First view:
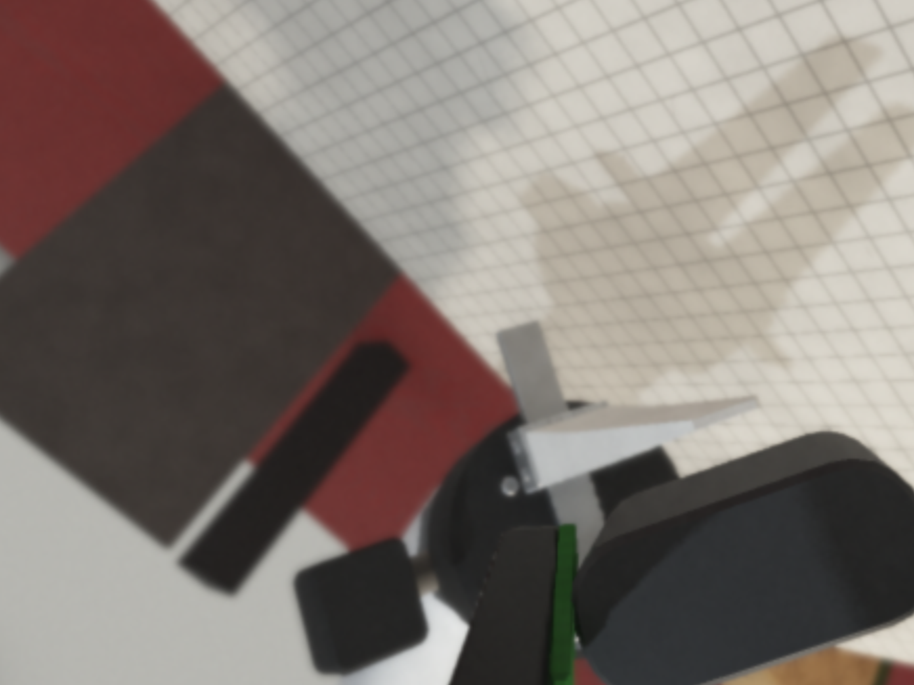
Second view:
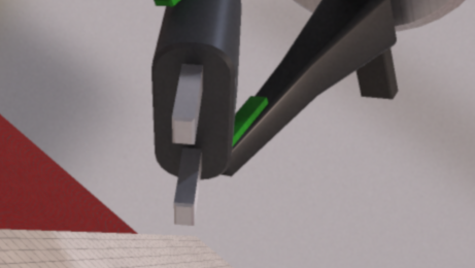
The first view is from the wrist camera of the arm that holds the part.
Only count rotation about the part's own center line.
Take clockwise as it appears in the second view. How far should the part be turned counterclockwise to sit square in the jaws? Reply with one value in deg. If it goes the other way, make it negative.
17.3
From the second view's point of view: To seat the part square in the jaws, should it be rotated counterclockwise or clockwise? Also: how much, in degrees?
counterclockwise, 17.3 deg
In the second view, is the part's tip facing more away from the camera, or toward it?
toward
